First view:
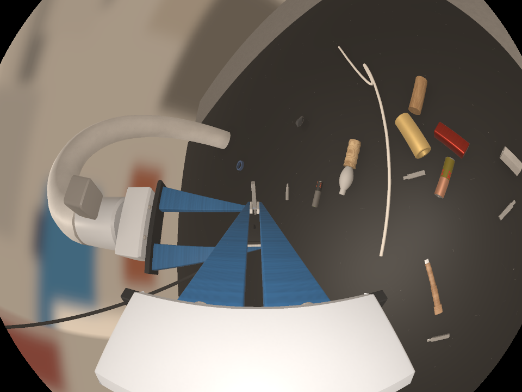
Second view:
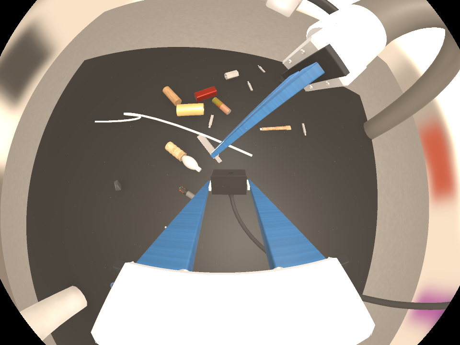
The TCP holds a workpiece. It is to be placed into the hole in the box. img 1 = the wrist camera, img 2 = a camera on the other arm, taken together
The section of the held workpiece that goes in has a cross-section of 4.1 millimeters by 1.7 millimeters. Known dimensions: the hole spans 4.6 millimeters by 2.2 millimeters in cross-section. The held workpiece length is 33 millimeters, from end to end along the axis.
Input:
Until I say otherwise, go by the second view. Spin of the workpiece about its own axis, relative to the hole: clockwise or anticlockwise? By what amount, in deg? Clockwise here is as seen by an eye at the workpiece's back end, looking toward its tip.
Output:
Hard to tell from this view: probably between 44 degrees clockwise and 12 degrees anticlockwise. A closer look or another angle would help.
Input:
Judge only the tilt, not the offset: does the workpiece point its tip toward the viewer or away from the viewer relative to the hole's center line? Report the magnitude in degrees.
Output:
away, 3 degrees
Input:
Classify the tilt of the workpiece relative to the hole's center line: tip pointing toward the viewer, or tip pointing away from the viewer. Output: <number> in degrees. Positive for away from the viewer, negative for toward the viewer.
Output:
3
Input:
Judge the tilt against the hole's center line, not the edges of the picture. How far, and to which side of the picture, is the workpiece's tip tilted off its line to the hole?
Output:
34° to the right
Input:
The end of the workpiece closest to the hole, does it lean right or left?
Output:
It leans right.
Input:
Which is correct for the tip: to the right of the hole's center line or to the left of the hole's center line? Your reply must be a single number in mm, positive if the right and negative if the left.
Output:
-9.8
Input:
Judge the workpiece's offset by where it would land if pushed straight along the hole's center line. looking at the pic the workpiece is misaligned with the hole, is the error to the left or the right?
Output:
to the left
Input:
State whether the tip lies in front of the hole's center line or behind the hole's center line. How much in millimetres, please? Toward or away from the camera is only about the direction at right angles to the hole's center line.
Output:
behind, 1.1 mm
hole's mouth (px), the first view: [254, 226]
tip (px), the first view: [255, 213]
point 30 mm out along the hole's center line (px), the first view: [255, 216]
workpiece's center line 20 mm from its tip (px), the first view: [253, 195]
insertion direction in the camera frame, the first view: [-0.05, 0.46, 0.89]
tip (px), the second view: [220, 161]
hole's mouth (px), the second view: [230, 172]
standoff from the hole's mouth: 11.4 mm
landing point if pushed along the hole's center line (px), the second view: [220, 172]
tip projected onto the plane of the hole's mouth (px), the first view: [255, 217]
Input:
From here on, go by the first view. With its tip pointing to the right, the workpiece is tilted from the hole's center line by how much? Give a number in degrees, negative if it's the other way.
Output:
5
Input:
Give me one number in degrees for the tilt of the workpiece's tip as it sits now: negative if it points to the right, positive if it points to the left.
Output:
-5°
